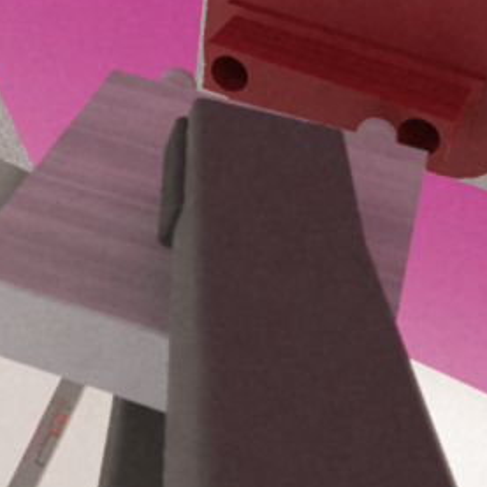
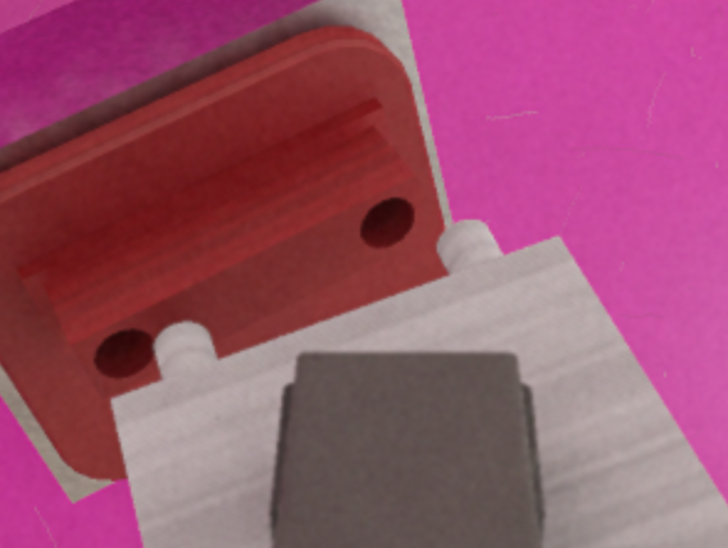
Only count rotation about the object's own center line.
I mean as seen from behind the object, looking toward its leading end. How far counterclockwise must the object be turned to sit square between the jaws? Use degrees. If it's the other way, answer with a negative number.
-12
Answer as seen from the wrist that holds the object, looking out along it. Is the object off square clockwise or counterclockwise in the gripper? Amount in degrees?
Counterclockwise, 12°
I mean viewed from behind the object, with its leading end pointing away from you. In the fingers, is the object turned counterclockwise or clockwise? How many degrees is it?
Counterclockwise, 12°
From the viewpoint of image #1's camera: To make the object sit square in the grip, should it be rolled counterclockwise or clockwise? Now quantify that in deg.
Clockwise, 12°
